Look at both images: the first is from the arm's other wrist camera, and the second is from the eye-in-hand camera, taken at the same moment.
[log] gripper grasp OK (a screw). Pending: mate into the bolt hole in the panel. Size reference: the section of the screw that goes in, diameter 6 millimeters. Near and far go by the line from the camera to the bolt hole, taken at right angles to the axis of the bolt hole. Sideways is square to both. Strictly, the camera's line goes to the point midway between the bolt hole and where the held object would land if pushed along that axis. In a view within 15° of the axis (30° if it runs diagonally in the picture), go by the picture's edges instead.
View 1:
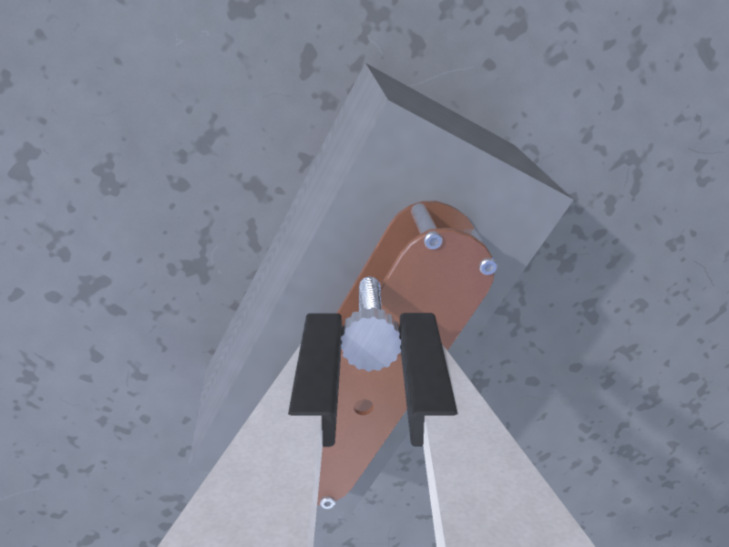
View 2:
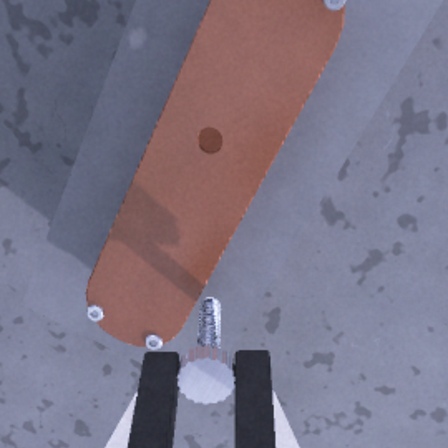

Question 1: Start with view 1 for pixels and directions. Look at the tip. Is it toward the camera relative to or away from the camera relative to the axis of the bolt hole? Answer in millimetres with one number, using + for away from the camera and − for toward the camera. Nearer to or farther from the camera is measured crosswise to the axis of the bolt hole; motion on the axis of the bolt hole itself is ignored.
-44.1
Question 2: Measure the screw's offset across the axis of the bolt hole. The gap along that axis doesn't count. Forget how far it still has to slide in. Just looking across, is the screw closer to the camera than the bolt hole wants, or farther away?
closer
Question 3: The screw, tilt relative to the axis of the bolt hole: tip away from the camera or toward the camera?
Away
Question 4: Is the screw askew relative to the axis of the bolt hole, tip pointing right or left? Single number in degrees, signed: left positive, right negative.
-5
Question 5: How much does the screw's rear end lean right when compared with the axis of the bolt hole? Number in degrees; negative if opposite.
-5
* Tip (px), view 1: (369, 285)
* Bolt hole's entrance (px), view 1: (363, 407)
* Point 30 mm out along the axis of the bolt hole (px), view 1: (375, 477)
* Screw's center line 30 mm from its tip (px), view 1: (370, 335)
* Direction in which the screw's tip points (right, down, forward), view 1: [0.00, -0.38, 0.93]
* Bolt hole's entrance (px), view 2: (210, 140)
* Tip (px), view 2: (210, 305)
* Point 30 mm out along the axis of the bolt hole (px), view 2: (189, 173)
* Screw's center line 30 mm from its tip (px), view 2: (207, 369)
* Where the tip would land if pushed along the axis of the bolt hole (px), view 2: (211, 303)
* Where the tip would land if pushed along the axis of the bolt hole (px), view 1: (369, 283)
